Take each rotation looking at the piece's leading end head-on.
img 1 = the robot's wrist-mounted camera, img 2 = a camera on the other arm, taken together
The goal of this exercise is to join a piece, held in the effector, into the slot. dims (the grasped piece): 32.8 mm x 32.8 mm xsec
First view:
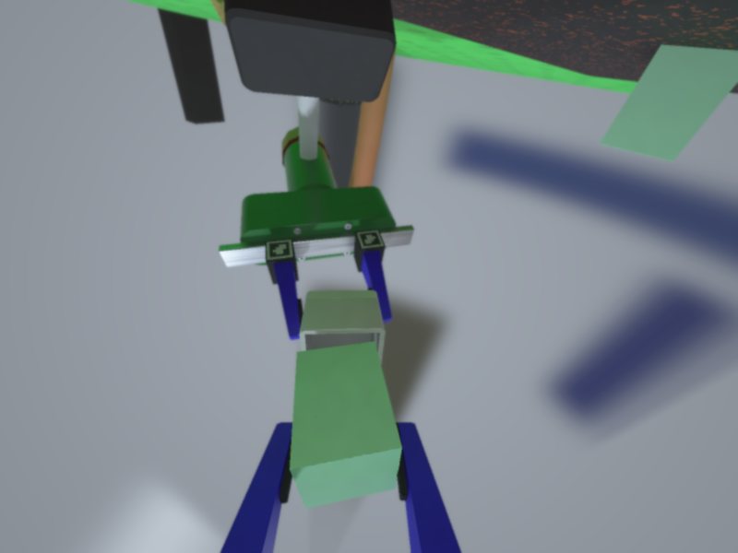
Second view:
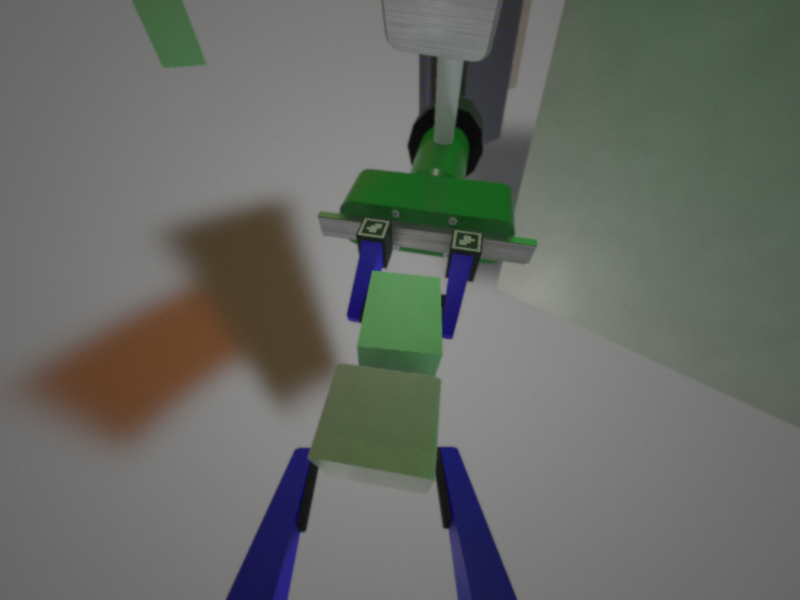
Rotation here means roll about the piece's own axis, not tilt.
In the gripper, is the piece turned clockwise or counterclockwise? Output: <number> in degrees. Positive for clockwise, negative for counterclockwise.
3.6
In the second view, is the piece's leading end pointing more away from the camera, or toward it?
Toward
